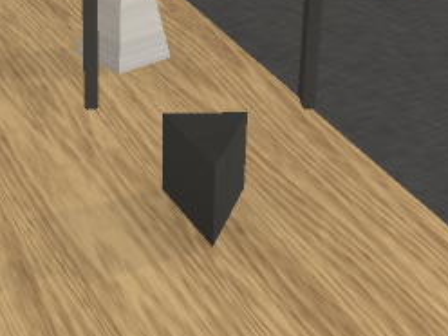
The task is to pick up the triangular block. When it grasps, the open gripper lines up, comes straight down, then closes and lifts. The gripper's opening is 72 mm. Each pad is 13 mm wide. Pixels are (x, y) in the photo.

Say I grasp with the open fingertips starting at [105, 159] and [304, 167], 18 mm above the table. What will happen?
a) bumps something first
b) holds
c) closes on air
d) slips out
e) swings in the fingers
b
